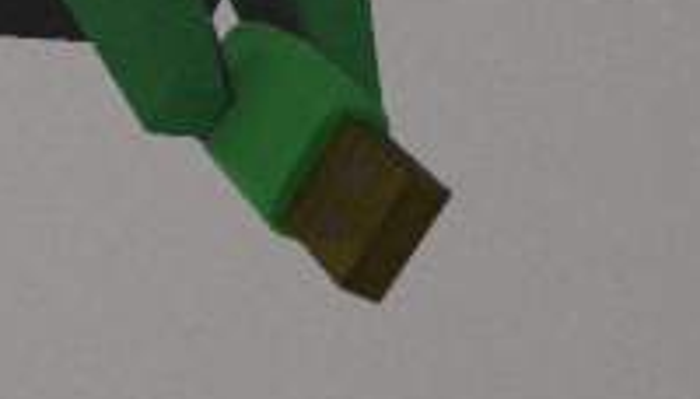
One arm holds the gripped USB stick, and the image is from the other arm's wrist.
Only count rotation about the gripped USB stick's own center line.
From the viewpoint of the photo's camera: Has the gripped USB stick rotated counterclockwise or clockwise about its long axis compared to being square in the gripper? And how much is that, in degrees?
Clockwise, 17°
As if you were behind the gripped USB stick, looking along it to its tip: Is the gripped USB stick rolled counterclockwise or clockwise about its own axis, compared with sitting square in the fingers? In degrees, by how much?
Counterclockwise, 17°
